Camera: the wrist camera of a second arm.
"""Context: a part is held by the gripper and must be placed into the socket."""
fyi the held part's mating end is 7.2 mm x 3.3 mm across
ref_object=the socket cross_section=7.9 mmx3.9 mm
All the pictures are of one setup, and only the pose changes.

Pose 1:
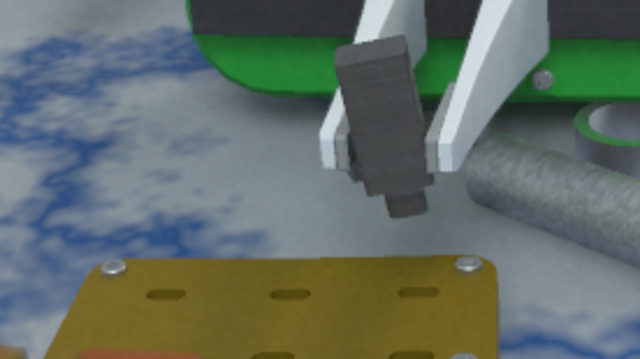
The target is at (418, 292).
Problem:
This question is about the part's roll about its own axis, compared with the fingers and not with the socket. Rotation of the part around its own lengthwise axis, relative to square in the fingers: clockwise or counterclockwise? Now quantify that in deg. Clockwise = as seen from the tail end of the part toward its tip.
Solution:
counterclockwise, 11°
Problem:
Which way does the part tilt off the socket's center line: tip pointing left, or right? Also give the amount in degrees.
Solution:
right, 8°
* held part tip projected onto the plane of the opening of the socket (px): (418, 307)

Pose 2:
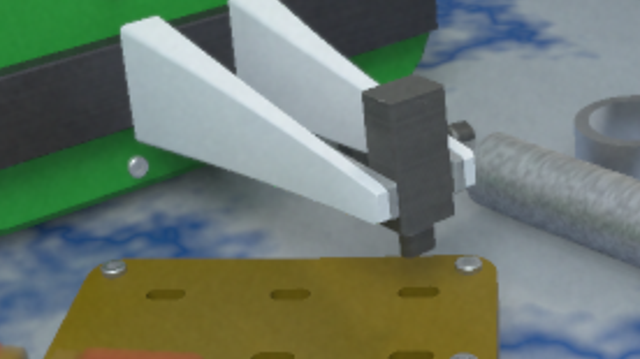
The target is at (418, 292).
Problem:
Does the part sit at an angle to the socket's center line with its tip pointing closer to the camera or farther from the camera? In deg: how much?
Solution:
closer, 3°
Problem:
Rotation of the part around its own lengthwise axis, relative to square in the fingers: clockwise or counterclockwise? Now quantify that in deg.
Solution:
0°
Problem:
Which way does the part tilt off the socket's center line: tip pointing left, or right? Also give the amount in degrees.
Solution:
right, 1°
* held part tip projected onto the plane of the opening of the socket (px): (423, 301)

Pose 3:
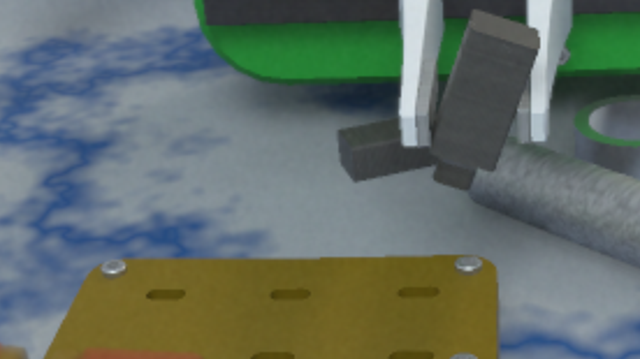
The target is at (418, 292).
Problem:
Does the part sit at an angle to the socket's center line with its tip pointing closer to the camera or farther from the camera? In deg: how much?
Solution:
farther, 4°
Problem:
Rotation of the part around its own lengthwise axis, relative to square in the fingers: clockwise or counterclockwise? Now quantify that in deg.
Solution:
0°
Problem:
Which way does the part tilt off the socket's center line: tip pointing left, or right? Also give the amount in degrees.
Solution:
left, 20°
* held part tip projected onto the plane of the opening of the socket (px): (459, 292)

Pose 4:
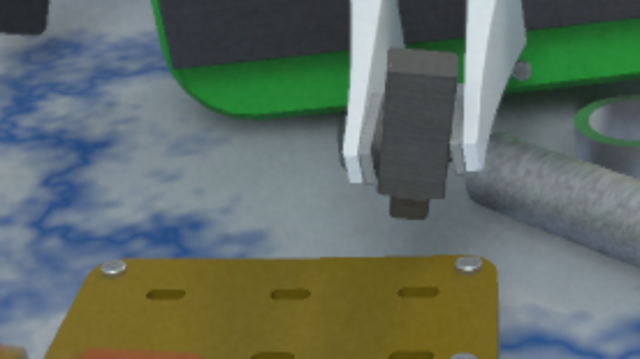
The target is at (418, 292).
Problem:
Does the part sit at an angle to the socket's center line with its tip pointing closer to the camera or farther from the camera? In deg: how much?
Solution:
farther, 6°
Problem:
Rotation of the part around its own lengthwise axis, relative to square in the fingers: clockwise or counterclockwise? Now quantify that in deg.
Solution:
counterclockwise, 3°
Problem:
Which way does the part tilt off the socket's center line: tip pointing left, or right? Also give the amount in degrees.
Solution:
left, 8°
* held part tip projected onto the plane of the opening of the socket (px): (415, 289)

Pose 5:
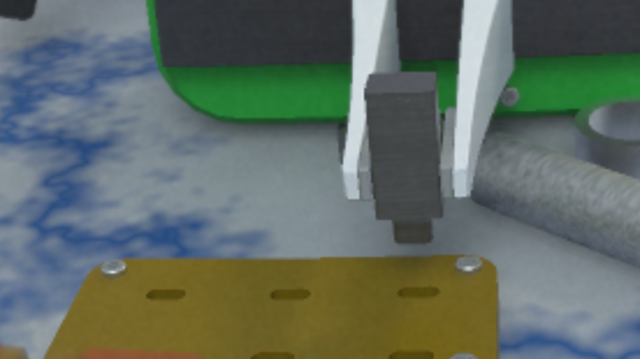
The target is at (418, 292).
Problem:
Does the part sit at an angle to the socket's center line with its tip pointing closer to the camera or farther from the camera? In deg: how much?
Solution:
0°
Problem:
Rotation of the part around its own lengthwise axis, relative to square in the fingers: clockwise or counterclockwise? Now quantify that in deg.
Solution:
0°
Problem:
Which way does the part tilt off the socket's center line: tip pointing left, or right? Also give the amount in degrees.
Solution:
0°
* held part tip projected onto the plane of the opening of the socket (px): (418, 292)

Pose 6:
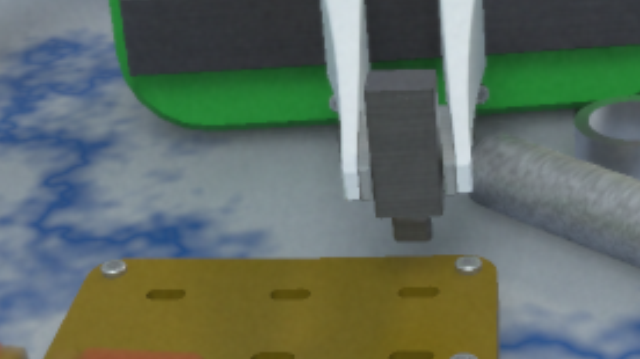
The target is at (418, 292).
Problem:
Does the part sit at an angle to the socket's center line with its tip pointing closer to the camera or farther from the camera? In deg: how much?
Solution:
0°
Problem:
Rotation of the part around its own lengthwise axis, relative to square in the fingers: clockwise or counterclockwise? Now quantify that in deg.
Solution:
clockwise, 5°
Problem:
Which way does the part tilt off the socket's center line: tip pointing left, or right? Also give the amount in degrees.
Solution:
0°
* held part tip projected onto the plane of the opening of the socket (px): (418, 292)

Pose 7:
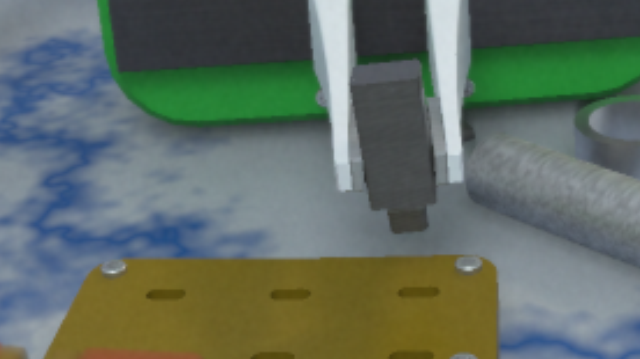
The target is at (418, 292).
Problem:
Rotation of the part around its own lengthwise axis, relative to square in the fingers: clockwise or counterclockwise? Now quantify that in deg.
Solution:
clockwise, 4°
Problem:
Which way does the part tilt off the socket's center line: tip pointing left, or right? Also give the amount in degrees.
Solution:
right, 4°
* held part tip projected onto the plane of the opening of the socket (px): (415, 284)

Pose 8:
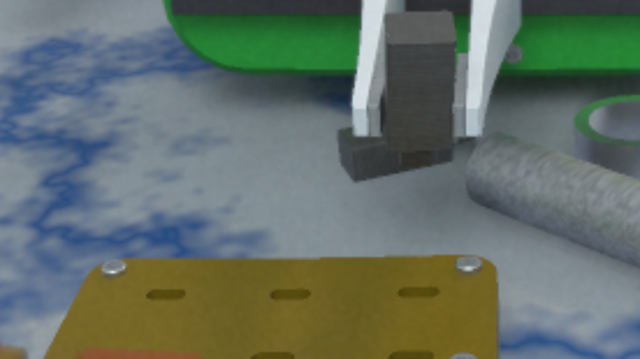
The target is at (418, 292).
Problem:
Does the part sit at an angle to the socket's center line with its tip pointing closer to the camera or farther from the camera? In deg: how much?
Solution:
farther, 17°
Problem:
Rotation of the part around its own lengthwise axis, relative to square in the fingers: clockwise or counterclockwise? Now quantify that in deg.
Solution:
counterclockwise, 8°
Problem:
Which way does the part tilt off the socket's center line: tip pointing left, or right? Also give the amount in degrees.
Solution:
left, 4°
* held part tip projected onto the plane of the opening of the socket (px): (426, 260)
